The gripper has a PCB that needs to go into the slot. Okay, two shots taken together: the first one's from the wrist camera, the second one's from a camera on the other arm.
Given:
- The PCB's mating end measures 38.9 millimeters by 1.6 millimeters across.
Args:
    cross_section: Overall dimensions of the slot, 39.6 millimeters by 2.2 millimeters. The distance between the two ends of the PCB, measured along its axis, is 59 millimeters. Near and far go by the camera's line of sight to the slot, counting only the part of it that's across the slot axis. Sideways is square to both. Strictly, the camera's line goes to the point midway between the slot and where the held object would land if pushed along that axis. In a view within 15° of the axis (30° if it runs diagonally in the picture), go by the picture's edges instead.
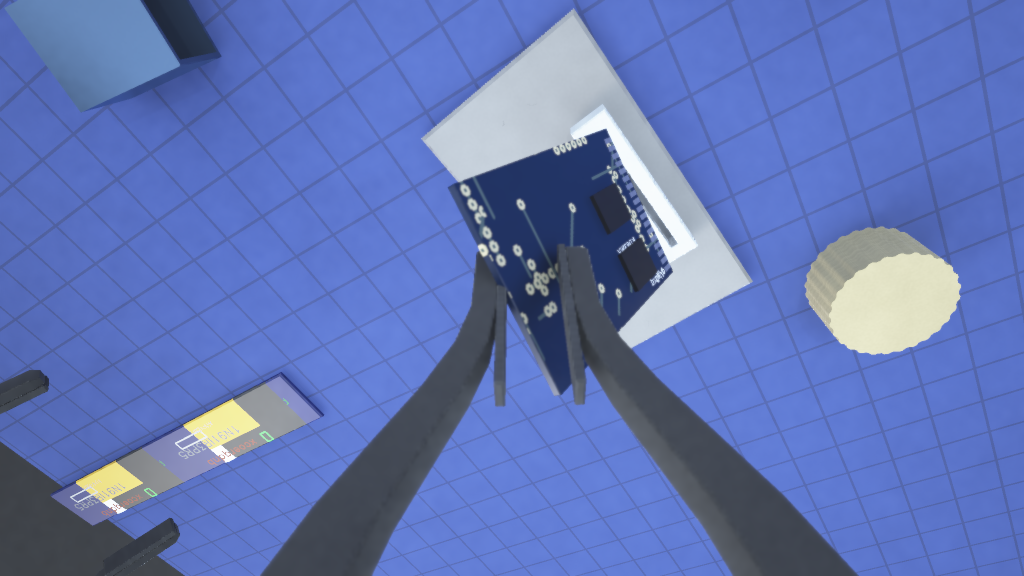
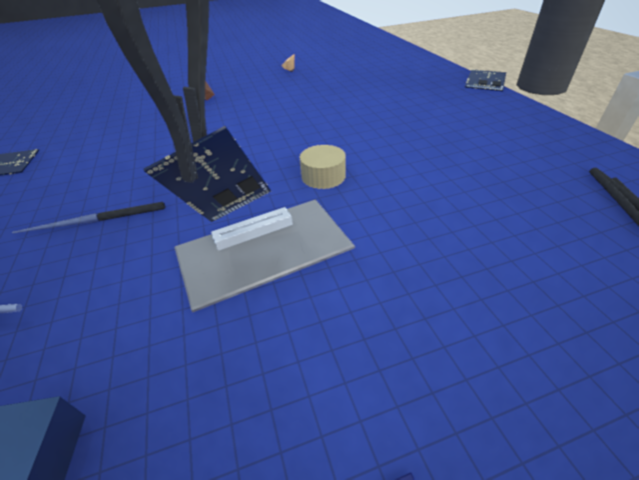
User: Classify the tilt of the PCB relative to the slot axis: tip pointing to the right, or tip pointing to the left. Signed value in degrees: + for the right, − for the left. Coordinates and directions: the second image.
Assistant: 16
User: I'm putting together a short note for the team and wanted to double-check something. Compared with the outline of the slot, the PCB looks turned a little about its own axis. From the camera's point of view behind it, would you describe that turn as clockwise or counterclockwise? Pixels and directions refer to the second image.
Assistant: Clockwise
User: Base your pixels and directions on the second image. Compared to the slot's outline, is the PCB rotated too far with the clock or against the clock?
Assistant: with
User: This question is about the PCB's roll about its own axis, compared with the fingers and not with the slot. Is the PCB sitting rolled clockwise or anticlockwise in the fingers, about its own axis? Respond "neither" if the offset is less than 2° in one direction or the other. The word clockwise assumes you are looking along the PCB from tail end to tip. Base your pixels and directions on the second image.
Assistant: Anticlockwise
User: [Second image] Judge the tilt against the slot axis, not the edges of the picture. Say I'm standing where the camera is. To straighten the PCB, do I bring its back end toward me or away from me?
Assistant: Away
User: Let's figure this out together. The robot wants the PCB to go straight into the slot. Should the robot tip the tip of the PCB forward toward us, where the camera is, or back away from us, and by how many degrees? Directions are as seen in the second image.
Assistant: Forward toward us, 25 degrees.
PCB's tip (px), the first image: (637, 202)
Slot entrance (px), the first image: (637, 193)
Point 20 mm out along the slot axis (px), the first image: (648, 221)
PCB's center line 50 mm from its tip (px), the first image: (533, 274)
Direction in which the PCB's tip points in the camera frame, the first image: [0.55, -0.37, 0.75]
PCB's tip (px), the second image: (241, 205)
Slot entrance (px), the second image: (251, 223)
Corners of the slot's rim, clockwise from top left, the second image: (219, 233), (281, 212), (282, 214), (220, 235)
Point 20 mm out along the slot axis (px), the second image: (245, 196)
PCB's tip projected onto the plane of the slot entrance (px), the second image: (246, 225)
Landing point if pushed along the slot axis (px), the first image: (630, 182)
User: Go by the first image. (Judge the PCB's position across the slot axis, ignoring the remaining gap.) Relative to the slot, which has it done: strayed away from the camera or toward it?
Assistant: toward
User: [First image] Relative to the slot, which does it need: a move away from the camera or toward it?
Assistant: away
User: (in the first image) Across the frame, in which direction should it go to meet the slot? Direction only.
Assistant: right
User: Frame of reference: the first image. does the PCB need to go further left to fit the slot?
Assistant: no
